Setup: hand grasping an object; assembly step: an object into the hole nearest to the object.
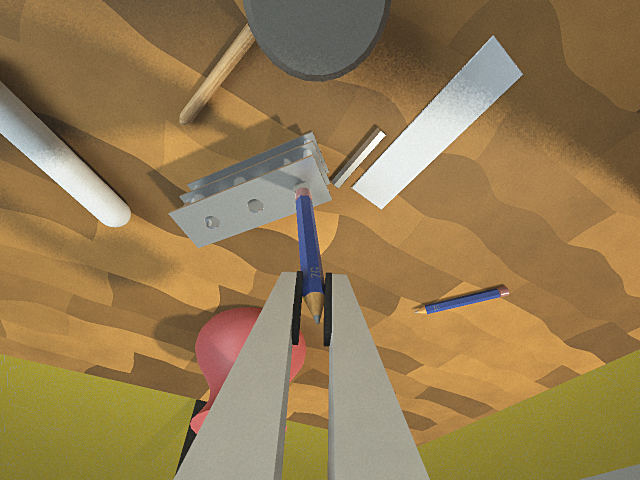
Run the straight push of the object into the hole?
Not yet. Tilt the object's rear end 4 deg to the left, pivoting on its leading end. Shift the object 0.7 mm to the left and 0.9 mm further from the camera. Then slide it straight in.
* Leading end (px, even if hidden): [303, 193]
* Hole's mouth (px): [302, 188]
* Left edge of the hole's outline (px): [293, 188]
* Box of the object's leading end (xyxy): [296, 188, 309, 199]
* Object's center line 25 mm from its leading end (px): [306, 219]
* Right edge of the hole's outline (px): [310, 188]
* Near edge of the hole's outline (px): [302, 180]
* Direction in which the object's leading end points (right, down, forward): [-0.09, -0.64, 0.77]
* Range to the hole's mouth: 17.6 cm
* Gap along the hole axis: 7.3 mm
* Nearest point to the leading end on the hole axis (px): [301, 195]
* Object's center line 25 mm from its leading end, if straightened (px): [302, 219]
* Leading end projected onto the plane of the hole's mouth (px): [303, 187]
